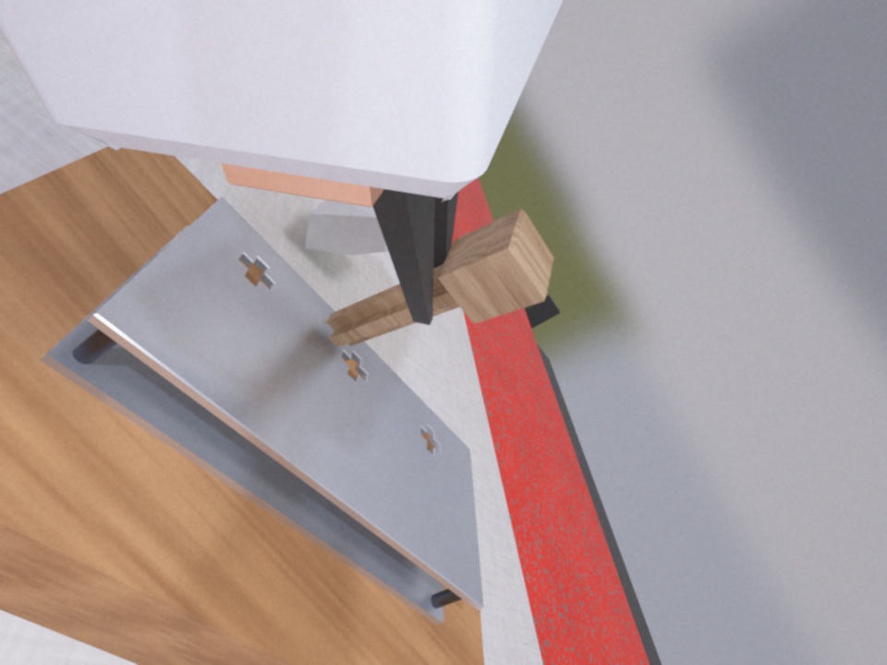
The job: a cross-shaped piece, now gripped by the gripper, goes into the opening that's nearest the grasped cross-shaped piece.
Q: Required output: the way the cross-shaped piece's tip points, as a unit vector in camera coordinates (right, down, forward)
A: [-0.77, 0.25, 0.59]

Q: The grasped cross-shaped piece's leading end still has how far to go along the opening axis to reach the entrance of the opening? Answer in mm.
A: 4 mm

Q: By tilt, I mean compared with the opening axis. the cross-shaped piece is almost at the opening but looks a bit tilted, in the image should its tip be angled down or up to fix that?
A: its tip should be angled down.

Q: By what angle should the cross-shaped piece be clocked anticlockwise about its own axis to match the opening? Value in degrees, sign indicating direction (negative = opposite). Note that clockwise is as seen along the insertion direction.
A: 0

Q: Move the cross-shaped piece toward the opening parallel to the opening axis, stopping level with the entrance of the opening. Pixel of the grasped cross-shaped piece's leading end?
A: (333, 334)

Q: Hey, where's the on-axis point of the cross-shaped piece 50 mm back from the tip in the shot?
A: (445, 288)

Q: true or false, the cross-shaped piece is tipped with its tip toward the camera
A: false

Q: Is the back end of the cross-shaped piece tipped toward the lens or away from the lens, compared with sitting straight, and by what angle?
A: Toward the lens, 19°

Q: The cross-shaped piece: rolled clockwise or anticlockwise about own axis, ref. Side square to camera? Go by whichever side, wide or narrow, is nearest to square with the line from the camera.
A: anticlockwise

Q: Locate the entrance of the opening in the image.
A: (355, 366)

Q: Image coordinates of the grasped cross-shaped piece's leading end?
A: (340, 330)
